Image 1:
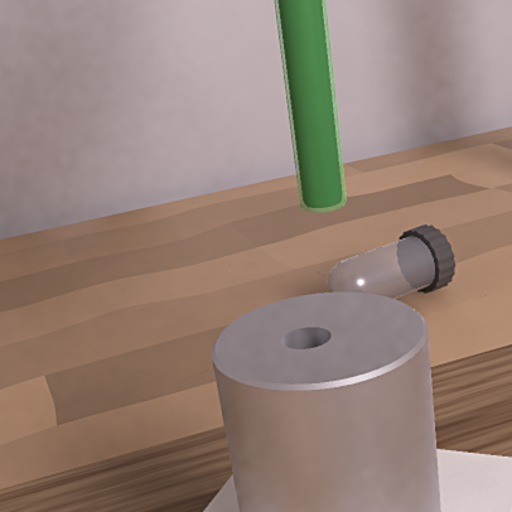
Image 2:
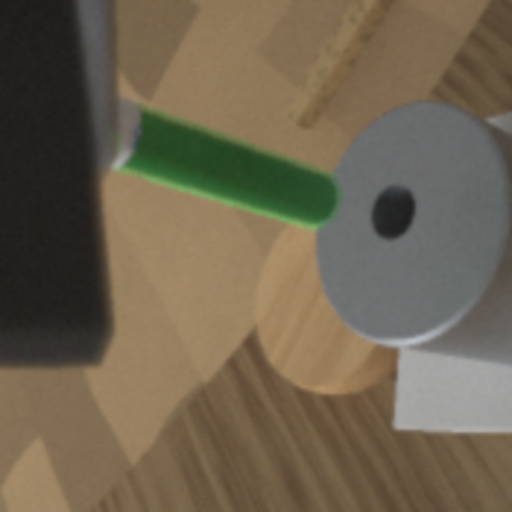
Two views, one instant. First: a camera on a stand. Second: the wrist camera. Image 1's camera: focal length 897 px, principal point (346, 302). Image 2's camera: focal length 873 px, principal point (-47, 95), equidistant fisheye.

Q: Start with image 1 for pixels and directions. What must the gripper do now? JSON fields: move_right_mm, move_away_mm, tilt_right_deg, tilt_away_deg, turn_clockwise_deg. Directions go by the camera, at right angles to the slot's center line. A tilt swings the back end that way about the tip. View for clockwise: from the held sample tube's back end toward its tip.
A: {"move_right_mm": -7.3, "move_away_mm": -3.4, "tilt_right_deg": 0, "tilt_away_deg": 0, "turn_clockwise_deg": 0}
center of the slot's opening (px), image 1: (306, 337)
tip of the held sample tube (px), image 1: (323, 206)
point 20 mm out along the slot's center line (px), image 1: (295, 255)
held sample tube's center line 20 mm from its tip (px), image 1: (313, 114)
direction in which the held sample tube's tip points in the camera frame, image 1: [0.10, 0.91, 0.39]
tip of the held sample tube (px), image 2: (322, 201)
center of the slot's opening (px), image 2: (393, 211)
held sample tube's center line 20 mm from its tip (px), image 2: (241, 174)
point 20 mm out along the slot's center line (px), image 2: (330, 190)
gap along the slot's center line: 29.2 mm
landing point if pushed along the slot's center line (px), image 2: (417, 233)
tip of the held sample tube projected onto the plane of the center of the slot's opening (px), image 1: (337, 327)
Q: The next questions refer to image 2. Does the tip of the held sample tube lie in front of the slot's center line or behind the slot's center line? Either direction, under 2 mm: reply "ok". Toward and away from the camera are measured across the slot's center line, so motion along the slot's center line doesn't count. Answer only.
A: in front
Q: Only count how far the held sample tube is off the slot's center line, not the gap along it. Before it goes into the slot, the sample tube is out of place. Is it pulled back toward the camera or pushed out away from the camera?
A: Pulled back
